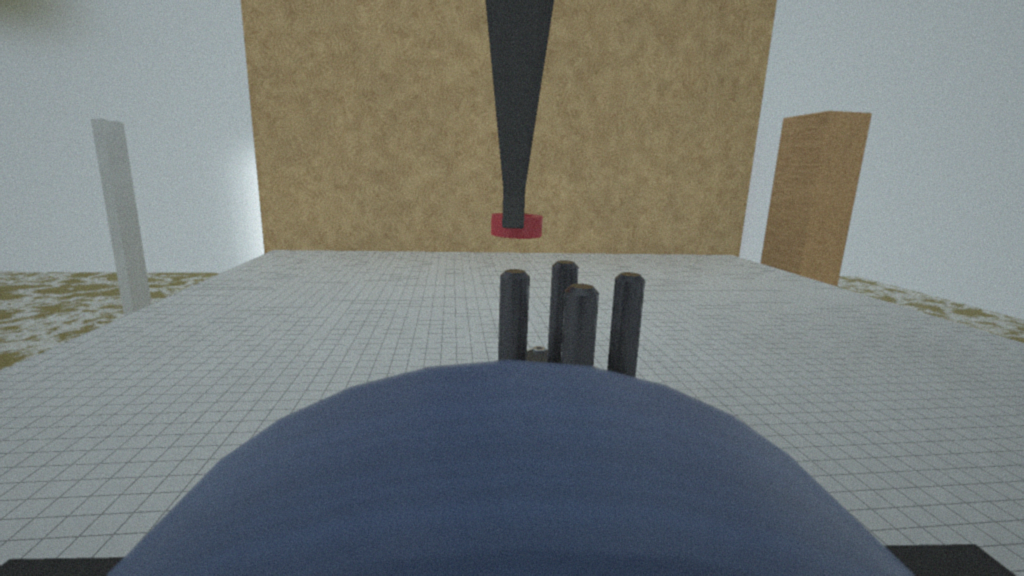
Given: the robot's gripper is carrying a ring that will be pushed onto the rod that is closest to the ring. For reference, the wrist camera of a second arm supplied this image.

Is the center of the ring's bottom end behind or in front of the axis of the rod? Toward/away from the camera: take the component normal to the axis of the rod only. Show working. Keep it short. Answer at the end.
Leading end at (516, 235), rod at (515, 270)
Gap along the axis ≈ 12.9 mm
Pushed straight on, it lands at (515, 267)
Its miss has a component of 3.3 px away from the viewer
Scale that way ≈ 0.51 px/mm
Offset = 3.3 / 0.51 = 6.5 mm
Answer: behind
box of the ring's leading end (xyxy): [490, 232, 541, 239]
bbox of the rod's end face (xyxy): [505, 268, 525, 273]
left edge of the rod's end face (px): (505, 270)
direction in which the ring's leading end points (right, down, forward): [-0.04, 0.97, 0.24]
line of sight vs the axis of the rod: 78°
